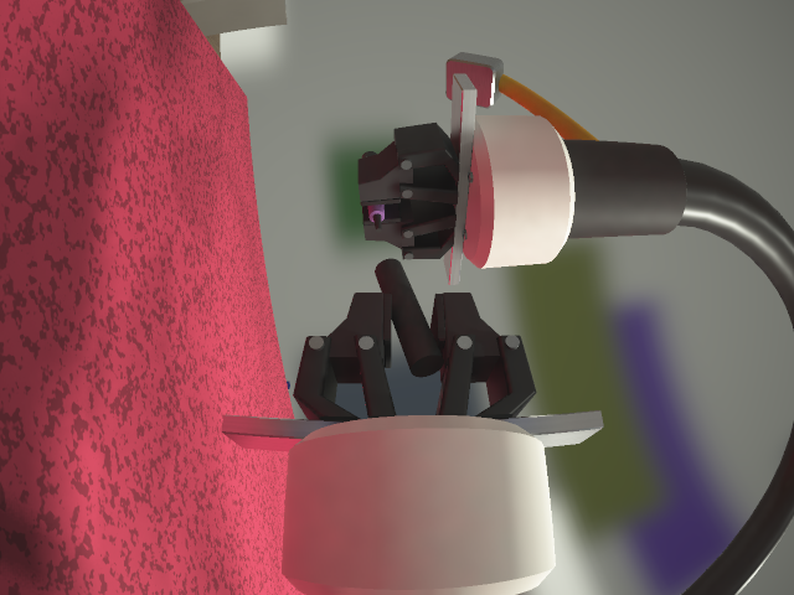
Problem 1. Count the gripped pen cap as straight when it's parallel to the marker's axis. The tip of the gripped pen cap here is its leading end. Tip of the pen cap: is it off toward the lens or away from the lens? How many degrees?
Away from the lens, 6°

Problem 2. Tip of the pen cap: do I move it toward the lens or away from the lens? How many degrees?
Toward the lens, 6°

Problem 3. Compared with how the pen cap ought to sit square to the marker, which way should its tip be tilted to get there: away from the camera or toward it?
Toward it

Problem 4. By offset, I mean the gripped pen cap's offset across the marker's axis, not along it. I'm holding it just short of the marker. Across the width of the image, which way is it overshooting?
To the right.

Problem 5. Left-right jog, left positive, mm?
1.9 mm

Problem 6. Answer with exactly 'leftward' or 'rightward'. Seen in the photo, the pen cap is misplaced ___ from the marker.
rightward

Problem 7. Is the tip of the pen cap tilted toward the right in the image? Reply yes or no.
no

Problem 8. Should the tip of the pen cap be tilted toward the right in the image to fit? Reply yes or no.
yes

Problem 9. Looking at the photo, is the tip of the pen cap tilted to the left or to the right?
To the left.
